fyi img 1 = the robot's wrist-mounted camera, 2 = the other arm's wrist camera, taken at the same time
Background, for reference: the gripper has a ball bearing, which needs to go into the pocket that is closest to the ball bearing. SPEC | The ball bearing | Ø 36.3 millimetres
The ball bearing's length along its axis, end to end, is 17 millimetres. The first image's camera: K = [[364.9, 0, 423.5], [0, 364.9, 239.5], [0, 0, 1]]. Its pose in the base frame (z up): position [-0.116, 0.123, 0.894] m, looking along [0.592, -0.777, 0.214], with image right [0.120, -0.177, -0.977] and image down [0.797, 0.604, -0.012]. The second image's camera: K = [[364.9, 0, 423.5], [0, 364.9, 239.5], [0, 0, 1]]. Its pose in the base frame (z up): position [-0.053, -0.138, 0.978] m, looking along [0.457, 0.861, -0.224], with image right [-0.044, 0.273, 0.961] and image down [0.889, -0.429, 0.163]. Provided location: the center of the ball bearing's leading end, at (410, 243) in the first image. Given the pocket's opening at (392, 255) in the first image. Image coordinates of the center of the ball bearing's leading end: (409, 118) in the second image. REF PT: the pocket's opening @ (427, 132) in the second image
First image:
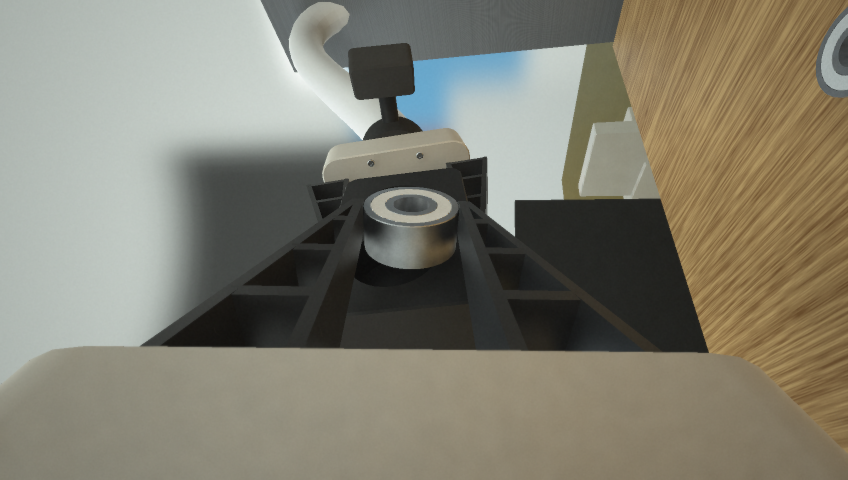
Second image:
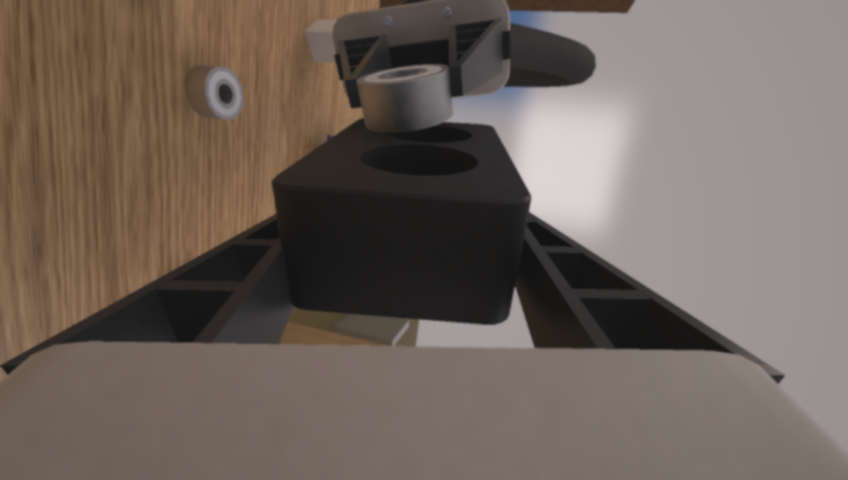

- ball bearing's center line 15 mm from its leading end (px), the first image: (411, 209)
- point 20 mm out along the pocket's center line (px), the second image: (430, 80)
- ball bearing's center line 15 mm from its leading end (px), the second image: (403, 79)
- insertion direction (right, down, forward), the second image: [-0.04, 0.89, 0.46]
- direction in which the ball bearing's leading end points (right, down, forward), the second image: [0.12, 0.83, 0.54]
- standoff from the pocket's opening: 5.2 mm
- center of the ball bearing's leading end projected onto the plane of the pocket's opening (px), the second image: (408, 131)
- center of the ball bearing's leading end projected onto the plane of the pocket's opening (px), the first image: (412, 253)
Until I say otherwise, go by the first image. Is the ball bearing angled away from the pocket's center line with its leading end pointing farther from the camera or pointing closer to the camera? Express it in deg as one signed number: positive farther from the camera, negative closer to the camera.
-5
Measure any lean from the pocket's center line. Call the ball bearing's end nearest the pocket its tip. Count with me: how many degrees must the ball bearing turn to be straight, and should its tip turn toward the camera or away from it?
5 degrees, away from the camera.
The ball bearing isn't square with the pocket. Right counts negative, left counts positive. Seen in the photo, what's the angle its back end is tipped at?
-10°
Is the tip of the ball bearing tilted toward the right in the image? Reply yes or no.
no
